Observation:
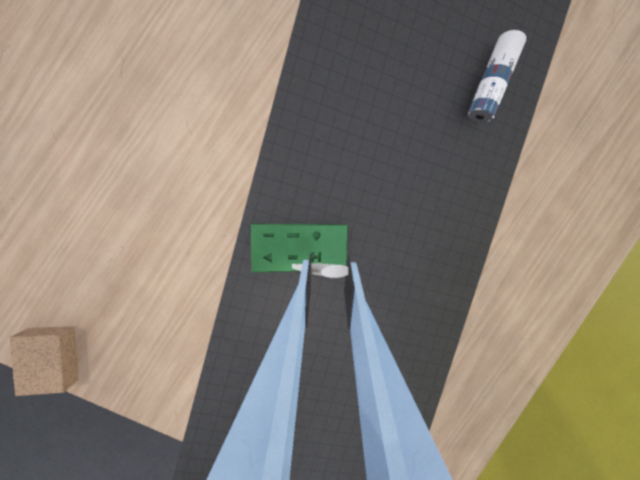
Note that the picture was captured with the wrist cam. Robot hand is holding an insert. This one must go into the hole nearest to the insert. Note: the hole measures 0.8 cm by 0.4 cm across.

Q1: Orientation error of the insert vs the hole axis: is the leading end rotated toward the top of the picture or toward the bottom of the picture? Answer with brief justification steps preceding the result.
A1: Leading end at [297, 266]
50 mm back along its center line: [321, 269]
If it were straight, that would be at [304, 285]
The difference has a component of 14.6 px toward the top of the picture
At about 1.81 px/mm, that's 14.6 / 1.81 = 8.1 mm
Its rear end leans asin(8.1 / 50) = 9° that way, so its leading end points toward the bottom of the picture
Answer: down
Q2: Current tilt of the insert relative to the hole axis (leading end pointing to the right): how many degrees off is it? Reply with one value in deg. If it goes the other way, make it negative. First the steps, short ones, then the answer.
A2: Leading end at [297, 266]
50 mm back along its center line: [321, 269]
If it were straight, that would be at [304, 285]
The difference has a component of 17.7 px to the right
At about 1.83 px/mm, that's 17.7 / 1.83 = 9.7 mm
Its rear end leans asin(9.7 / 50) = 11° that way, so its leading end points to the left
Answer: -11
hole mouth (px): [292, 257]
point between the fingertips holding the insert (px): [328, 272]
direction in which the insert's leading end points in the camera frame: [-0.35, 0.06, 0.94]
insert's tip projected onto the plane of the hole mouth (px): [294, 258]
